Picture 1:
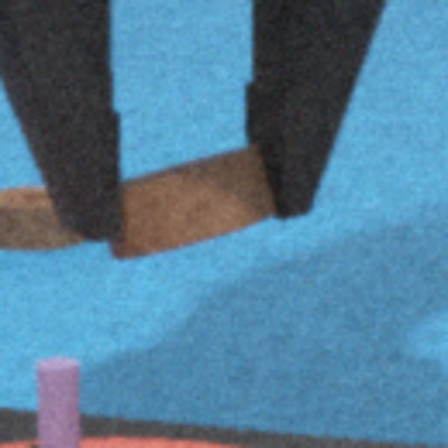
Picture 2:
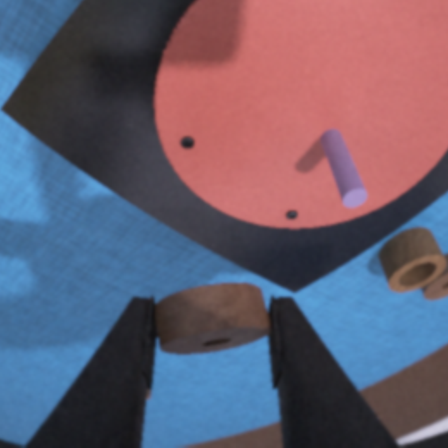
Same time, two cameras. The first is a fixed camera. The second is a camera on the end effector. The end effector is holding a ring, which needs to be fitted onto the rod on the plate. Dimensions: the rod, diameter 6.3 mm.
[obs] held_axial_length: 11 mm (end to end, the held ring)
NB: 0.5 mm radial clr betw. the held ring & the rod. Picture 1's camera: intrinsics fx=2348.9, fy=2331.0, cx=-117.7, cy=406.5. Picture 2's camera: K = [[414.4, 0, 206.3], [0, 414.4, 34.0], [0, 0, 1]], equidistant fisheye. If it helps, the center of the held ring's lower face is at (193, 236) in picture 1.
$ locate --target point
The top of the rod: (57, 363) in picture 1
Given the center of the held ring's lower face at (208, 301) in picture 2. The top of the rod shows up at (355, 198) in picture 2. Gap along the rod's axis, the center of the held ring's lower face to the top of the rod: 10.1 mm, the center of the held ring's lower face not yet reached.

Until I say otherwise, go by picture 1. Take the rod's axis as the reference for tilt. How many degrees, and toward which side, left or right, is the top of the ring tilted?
15 degrees, left

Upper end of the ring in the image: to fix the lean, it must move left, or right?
right

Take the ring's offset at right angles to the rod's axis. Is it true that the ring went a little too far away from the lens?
Yes

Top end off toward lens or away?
away

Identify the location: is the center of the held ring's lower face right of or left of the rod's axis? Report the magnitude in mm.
21.4 mm right

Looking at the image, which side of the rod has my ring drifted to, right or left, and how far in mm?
Right, 21.4 mm
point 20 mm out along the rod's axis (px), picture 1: (53, 234)
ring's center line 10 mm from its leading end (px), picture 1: (176, 177)
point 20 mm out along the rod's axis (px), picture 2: (379, 263)
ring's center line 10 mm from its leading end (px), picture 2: (215, 337)
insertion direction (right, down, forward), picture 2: [0.01, -0.38, 0.93]
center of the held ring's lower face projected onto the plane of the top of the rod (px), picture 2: (208, 270)
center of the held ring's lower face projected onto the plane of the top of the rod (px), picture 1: (194, 296)

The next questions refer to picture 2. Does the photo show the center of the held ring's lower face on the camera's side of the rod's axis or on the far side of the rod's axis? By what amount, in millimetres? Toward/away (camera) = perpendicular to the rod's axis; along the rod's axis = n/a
19.0 mm to the far side
